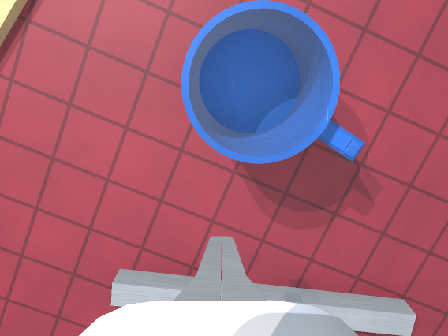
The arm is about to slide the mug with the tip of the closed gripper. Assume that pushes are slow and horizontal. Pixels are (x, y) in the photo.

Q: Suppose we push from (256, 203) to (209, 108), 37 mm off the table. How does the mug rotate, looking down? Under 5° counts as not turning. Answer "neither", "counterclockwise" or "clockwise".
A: clockwise
